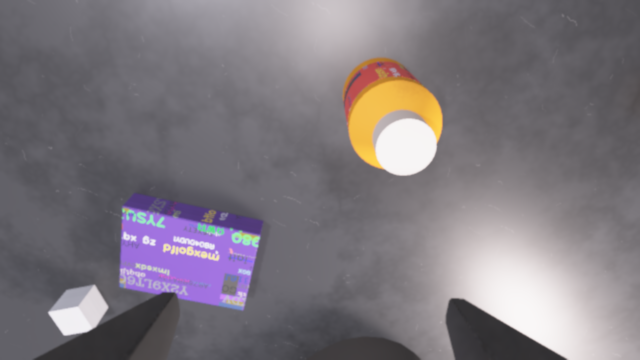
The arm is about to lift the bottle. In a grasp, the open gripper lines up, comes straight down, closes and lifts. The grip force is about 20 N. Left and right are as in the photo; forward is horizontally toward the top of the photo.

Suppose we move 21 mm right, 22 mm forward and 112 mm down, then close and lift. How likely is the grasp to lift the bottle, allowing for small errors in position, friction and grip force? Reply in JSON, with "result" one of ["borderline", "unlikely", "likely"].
{"result": "borderline"}
